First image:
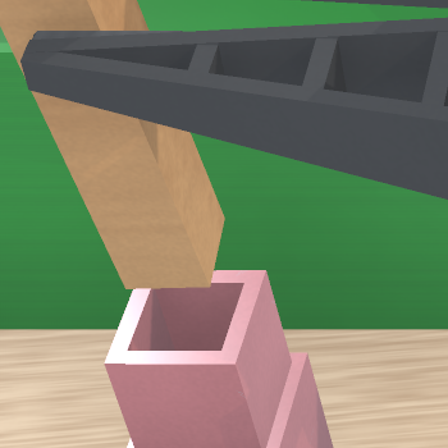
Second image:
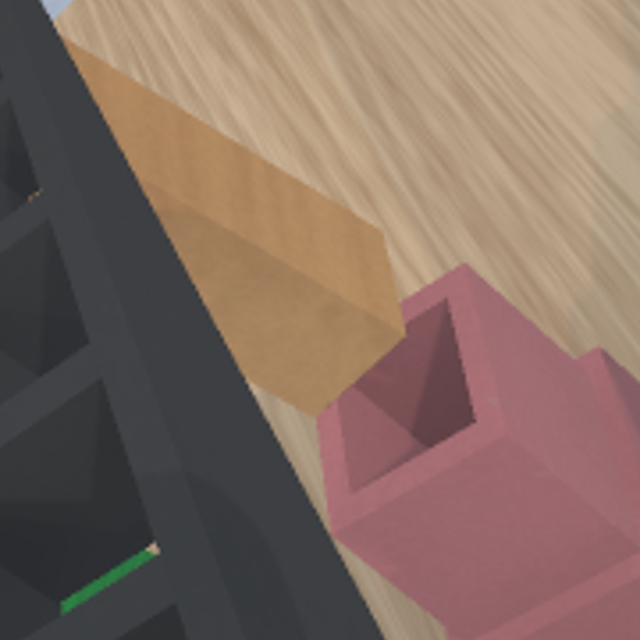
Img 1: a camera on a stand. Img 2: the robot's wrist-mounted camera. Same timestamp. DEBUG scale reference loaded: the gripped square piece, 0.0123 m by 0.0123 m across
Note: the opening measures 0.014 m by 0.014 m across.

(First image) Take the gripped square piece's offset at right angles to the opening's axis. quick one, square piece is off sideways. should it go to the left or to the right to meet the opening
to the left
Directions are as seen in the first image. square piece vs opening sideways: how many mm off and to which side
1.2 mm, right
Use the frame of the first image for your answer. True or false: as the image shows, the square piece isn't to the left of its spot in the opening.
True
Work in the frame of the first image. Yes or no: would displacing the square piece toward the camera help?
Yes
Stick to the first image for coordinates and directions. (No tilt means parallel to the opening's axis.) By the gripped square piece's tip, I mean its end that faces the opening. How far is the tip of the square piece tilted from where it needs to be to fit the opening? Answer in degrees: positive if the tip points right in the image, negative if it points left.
+4°
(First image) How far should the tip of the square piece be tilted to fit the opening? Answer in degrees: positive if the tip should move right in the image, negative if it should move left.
-4°
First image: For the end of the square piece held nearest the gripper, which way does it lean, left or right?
left
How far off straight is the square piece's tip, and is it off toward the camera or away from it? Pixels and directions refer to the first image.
9°, away from the camera
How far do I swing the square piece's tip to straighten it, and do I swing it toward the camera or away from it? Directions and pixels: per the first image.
9°, toward the camera
